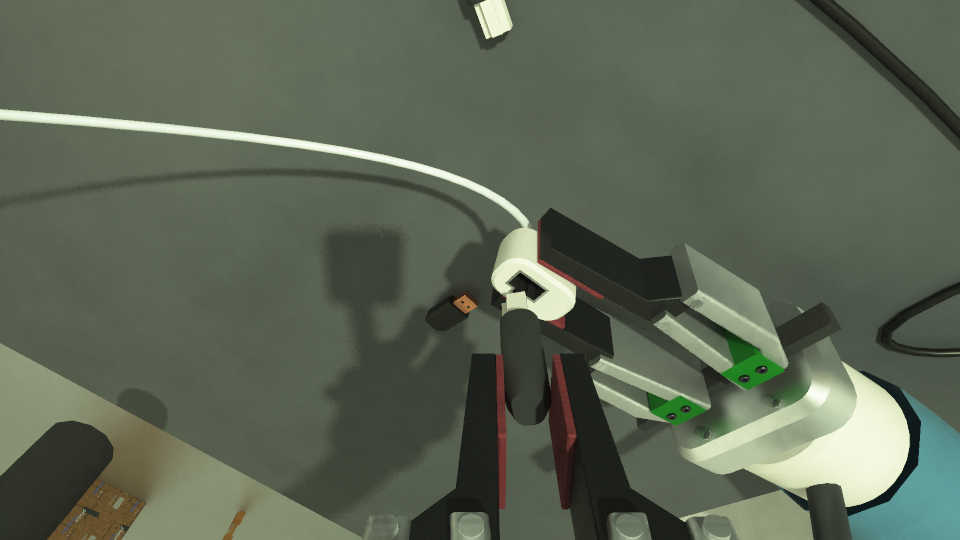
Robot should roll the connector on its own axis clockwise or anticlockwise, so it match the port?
anticlockwise

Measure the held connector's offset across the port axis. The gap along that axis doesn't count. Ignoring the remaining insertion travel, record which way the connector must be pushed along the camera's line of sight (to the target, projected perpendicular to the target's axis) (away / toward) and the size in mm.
Toward, 3.5 mm

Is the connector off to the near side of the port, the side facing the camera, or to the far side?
far

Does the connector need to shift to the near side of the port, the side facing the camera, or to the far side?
near

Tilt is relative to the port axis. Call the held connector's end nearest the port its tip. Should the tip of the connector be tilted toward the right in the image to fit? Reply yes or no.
yes

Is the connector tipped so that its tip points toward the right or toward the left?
Its tip points toward the left.

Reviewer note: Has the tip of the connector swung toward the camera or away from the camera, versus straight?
The tip has swung 13° away from the camera.

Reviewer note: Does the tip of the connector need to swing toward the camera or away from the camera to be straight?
The tip needs to swing 13° toward the camera.

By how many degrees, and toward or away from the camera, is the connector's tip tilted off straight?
13 degrees, away from the camera.

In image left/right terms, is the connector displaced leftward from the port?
Yes

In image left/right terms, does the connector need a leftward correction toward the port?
No

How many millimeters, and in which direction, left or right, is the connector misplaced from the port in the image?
1.8 mm, left
